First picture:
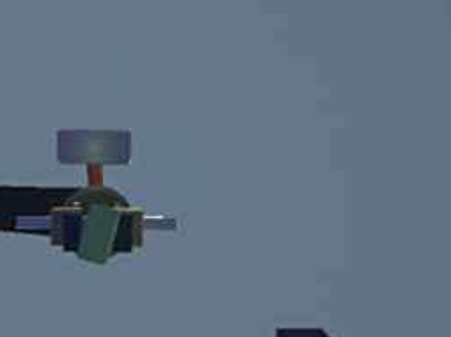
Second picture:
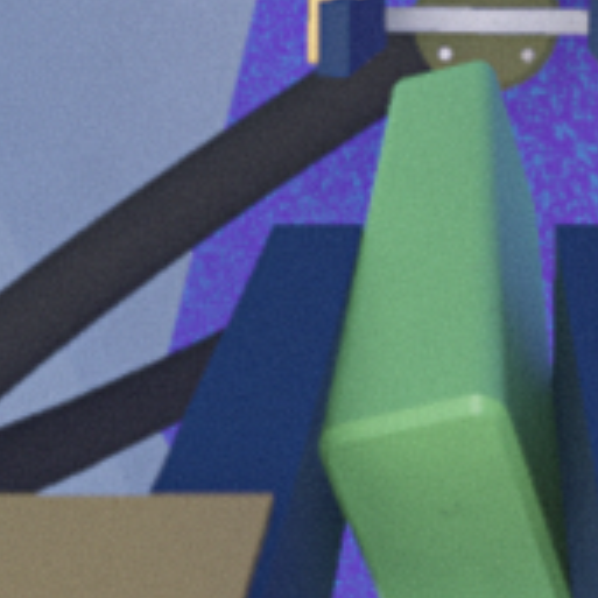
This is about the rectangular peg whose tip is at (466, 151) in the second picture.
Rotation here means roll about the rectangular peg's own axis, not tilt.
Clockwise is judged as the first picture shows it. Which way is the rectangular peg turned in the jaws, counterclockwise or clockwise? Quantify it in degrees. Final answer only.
Clockwise, 16°

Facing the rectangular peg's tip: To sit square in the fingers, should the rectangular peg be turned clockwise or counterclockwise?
Counterclockwise

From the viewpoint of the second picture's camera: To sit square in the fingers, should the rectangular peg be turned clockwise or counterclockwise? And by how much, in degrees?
Clockwise, 16°
